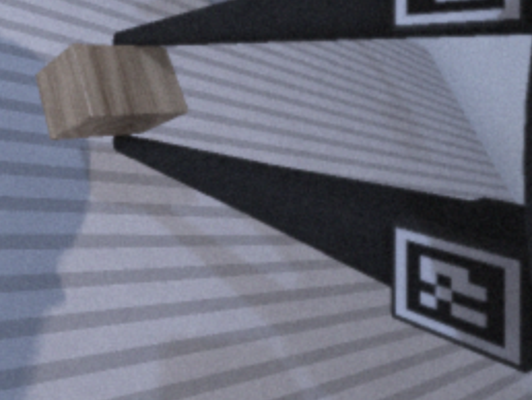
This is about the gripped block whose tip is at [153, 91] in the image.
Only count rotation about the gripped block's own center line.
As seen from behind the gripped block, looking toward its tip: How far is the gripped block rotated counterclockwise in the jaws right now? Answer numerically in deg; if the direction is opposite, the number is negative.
26
